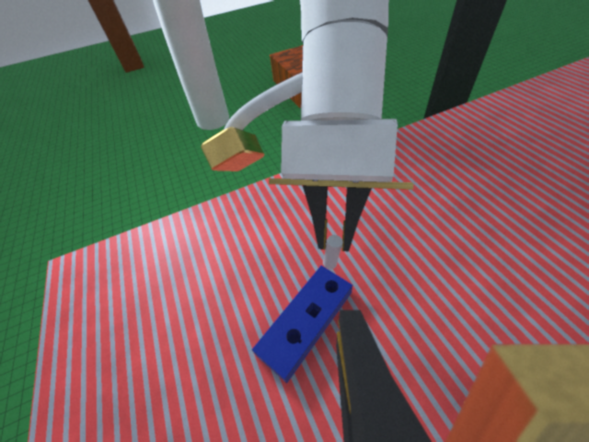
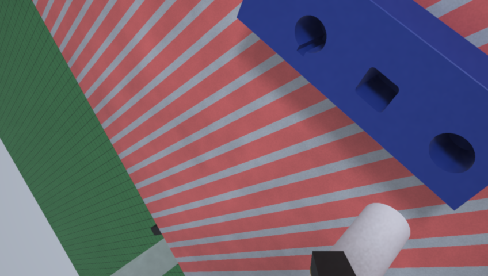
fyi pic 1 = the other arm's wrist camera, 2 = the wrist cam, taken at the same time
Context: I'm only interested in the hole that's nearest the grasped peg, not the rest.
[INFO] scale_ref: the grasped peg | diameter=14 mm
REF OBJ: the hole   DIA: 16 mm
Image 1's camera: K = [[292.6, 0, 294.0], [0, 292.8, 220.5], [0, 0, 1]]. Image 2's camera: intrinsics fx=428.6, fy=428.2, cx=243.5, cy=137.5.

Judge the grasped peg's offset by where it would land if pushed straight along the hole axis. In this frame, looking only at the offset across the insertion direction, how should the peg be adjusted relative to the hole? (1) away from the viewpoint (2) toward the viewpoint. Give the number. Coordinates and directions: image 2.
1
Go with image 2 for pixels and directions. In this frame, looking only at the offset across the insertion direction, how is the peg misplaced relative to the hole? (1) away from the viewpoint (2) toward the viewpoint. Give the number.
2
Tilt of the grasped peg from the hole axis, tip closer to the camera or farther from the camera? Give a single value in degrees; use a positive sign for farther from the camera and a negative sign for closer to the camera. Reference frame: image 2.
-6
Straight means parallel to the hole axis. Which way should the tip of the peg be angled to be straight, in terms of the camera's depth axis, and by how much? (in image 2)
Away from the camera, 6°
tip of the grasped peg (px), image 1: (329, 263)
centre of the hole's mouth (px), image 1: (331, 286)
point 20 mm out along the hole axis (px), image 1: (331, 278)
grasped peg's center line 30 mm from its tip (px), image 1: (333, 246)
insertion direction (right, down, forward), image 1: [0.09, 0.63, 0.77]
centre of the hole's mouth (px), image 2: (451, 153)
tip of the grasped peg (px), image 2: (385, 223)
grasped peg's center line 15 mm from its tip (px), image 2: (359, 258)
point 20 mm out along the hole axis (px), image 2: (428, 178)
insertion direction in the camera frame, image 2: [0.67, -0.40, 0.63]
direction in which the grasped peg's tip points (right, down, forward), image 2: [0.65, -0.50, 0.57]
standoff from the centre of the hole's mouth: 51.1 mm
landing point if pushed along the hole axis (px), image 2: (452, 147)
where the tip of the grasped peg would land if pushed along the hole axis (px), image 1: (329, 286)
